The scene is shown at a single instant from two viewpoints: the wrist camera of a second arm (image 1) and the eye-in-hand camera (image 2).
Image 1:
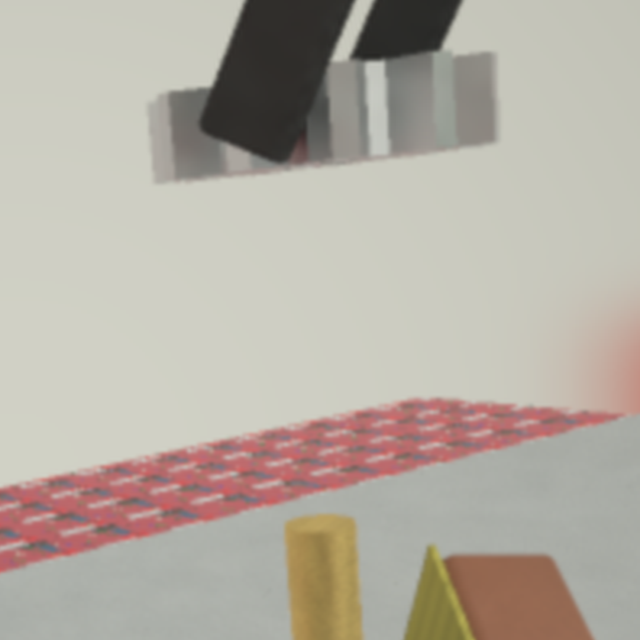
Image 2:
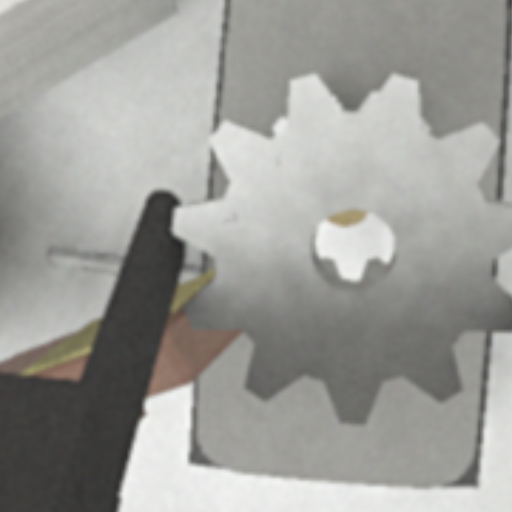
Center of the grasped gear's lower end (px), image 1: (321, 164)
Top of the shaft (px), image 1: (319, 523)
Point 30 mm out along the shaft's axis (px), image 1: (302, 268)
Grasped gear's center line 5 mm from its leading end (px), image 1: (318, 119)
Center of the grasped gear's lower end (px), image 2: (355, 241)
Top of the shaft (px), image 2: (344, 200)
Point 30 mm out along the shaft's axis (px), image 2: (337, 215)
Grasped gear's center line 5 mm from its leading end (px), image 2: (354, 246)
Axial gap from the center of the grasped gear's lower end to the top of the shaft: 41.2 mm
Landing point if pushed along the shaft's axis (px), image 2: (360, 214)
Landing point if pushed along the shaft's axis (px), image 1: (343, 518)
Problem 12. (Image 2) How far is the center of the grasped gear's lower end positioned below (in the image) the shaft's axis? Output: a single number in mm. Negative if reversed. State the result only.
2.2
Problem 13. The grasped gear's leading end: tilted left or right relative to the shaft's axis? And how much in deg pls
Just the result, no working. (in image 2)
0°
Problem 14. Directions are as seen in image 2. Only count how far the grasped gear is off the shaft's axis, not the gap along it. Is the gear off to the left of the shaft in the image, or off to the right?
It's off to the right.
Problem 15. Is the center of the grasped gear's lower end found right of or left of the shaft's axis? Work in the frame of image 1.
Right
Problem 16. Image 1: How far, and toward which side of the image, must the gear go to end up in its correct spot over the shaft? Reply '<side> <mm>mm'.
left 2.8mm
